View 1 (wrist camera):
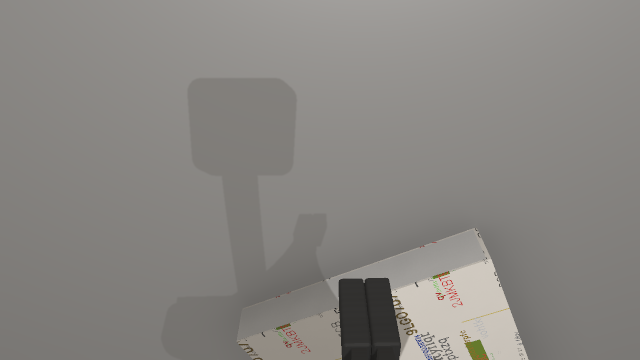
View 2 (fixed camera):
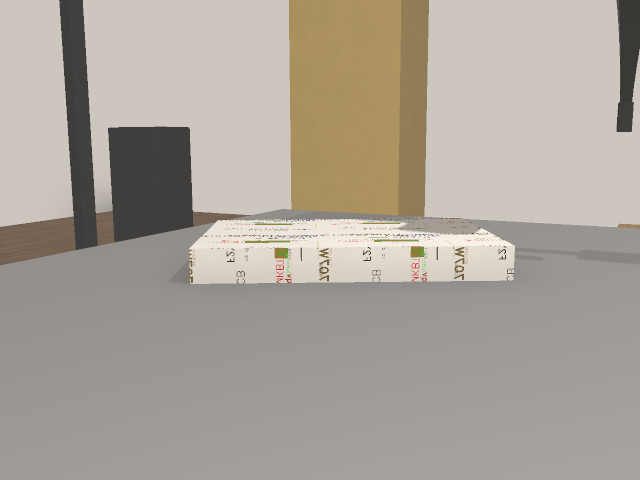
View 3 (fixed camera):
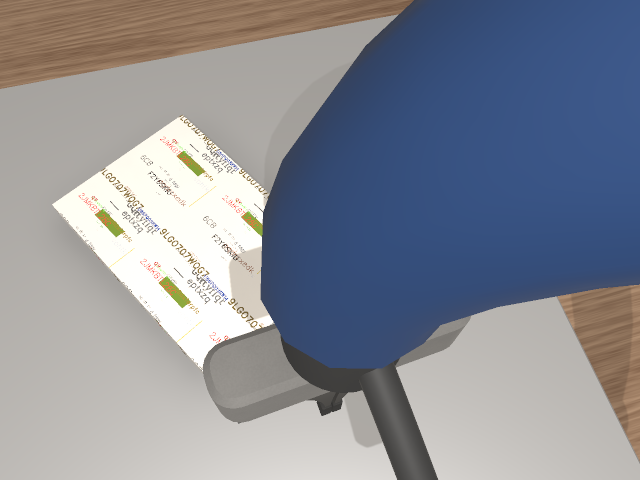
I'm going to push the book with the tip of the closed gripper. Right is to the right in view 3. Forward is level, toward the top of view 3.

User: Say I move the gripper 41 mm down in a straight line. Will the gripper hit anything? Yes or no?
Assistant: No
